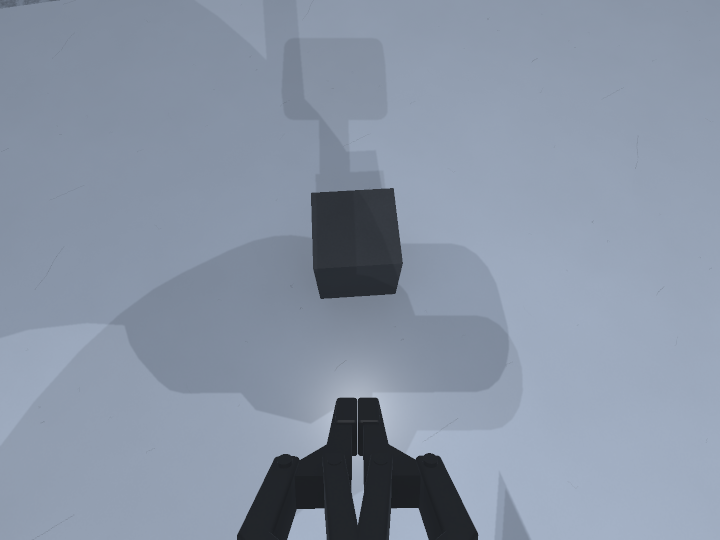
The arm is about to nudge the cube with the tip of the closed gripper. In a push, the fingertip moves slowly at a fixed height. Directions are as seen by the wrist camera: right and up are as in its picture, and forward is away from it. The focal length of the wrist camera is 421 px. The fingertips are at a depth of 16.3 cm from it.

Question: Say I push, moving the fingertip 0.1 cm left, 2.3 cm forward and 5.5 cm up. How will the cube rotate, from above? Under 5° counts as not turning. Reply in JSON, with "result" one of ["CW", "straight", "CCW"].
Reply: {"result": "straight"}

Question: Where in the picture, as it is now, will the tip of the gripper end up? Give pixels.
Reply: (355, 272)

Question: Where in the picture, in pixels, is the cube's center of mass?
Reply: (355, 246)
